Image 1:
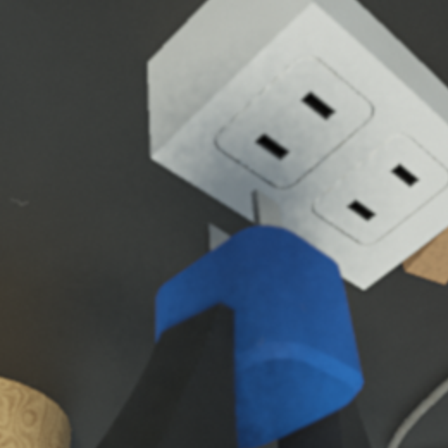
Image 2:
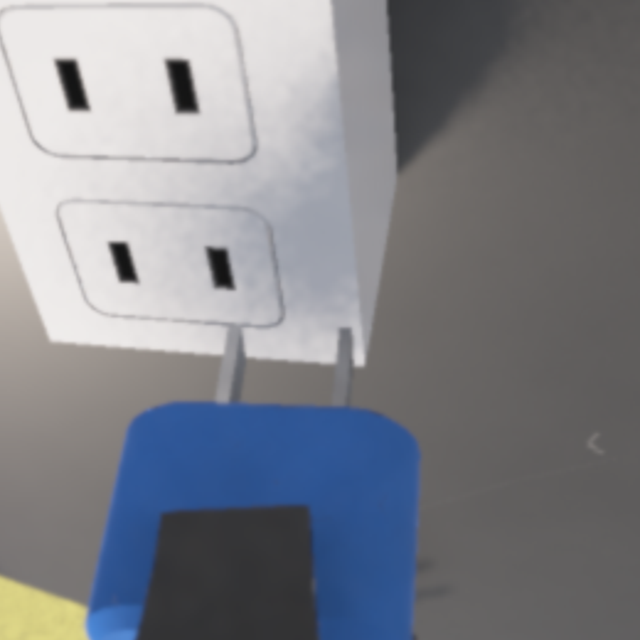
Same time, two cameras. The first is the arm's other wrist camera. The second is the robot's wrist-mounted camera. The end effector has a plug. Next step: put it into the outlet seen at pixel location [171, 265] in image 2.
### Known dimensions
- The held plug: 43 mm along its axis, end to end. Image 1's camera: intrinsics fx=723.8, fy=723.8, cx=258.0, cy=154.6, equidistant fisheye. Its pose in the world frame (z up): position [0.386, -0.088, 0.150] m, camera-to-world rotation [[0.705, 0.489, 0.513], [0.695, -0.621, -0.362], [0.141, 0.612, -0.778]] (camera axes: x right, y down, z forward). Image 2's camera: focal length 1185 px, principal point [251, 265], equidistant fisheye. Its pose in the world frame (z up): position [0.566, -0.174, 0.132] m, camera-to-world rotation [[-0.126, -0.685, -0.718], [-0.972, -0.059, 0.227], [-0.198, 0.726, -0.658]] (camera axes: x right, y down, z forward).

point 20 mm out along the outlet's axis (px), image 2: [129, 392]

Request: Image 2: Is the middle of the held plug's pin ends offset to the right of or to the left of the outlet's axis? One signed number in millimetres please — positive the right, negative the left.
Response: 16.4

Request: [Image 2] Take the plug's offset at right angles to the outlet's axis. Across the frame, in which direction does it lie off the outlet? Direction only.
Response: right
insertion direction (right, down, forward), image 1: [-0.14, -0.61, 0.78]
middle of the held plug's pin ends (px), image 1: [241, 214]
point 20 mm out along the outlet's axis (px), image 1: [315, 193]

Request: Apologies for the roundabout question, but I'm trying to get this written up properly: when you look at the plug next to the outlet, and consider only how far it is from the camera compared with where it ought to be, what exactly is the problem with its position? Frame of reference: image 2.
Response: It's too close to the camera

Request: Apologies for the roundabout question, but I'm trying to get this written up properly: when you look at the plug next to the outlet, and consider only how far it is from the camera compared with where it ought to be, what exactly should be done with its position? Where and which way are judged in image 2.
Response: Move it farther from the camera
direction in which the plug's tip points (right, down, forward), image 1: [-0.08, -0.66, 0.75]
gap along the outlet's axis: 10.5 mm
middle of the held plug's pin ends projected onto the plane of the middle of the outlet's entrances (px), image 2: [307, 274]

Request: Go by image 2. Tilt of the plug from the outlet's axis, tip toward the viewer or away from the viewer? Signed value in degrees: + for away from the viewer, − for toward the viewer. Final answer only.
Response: 1
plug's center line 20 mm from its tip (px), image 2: [273, 486]
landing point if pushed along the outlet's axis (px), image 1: [234, 179]
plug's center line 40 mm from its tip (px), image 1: [258, 394]
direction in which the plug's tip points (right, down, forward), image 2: [0.12, -0.73, 0.67]
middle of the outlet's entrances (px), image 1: [295, 126]

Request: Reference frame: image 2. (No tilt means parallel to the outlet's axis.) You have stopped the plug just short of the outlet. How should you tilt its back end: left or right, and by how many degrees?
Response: Left, 4°
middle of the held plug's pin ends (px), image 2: [292, 341]

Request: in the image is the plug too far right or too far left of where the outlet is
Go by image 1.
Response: too far left

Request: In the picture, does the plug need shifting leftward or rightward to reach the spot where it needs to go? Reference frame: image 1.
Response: It needs shifting rightward.

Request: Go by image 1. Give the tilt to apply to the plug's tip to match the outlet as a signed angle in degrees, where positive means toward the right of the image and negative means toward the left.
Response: -4°
